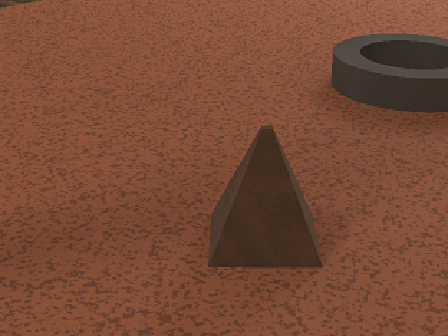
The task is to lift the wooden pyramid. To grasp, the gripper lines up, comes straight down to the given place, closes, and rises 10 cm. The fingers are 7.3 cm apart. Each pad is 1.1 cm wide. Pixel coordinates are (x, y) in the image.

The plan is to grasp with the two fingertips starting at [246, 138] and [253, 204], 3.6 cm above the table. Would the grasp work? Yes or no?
Yes
